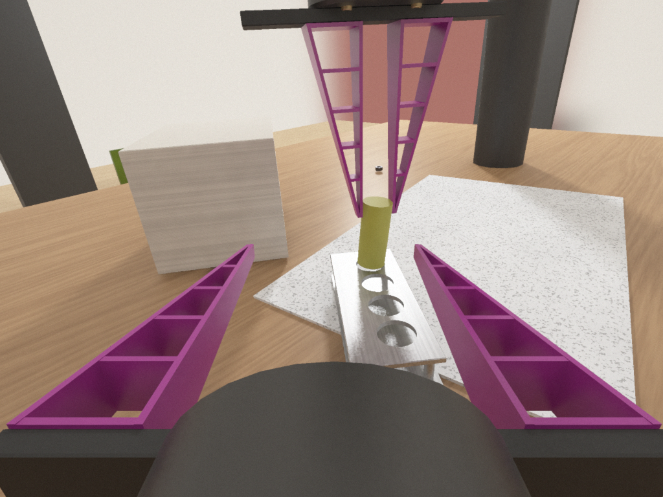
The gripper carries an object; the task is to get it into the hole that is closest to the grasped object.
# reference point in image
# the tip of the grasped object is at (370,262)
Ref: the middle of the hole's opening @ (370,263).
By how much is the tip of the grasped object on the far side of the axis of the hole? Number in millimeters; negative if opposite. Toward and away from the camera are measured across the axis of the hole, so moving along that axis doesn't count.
0.1
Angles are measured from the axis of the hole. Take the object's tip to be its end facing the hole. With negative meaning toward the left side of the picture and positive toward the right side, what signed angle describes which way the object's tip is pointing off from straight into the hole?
-6°
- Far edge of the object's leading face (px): (370,255)
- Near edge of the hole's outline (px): (370,271)
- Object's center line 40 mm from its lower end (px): (377,206)
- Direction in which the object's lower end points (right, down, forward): [-0.05, 0.88, 0.47]
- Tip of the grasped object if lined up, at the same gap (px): (370,262)
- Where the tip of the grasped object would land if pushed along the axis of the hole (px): (370,263)
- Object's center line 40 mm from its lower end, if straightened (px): (370,206)
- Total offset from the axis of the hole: 0.4 mm
